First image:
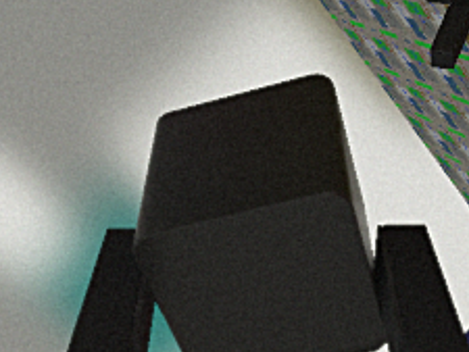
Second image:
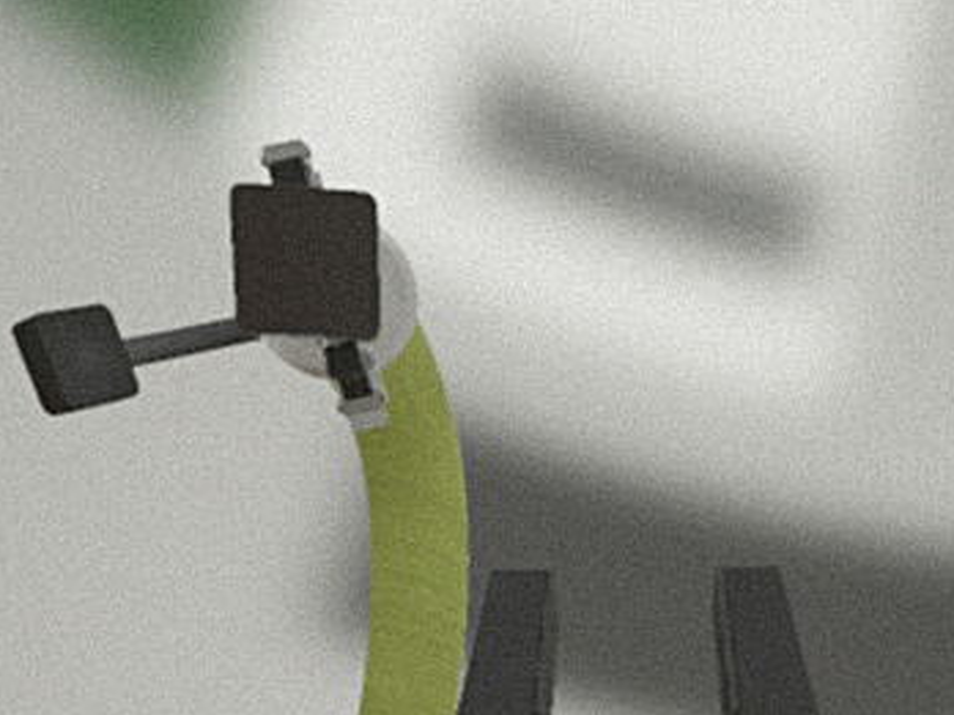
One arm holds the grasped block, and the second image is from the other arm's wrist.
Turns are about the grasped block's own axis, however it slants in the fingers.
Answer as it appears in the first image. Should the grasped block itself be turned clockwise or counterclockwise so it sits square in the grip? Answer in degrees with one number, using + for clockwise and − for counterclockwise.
15
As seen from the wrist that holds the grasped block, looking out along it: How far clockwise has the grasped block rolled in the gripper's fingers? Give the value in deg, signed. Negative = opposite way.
-15
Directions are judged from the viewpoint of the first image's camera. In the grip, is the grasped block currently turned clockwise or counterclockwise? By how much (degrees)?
15 deg counterclockwise
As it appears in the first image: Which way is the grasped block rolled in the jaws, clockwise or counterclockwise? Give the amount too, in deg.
15 deg counterclockwise
